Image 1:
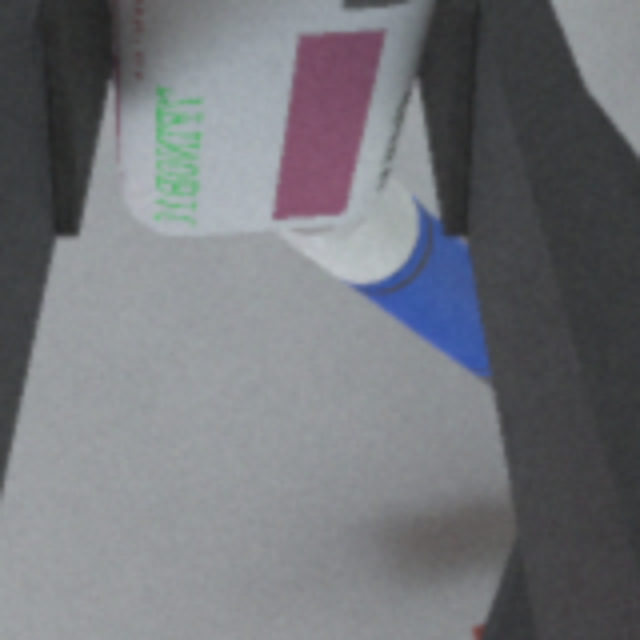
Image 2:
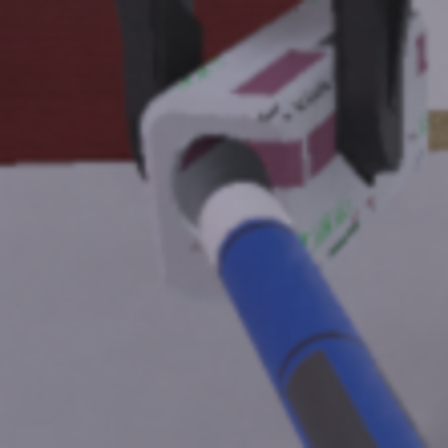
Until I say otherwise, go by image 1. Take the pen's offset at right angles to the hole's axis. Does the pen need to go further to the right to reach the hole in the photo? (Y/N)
N
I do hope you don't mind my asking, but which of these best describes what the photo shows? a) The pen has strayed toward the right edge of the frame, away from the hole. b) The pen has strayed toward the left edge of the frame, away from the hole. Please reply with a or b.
a
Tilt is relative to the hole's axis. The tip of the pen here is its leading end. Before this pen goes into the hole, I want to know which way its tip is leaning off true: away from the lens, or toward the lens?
Toward the lens
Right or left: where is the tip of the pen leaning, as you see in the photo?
left
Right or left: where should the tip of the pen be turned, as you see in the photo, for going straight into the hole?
right
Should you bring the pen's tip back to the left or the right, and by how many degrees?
The right, 28°
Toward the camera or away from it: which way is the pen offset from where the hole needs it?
Away
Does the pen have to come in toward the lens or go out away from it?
in
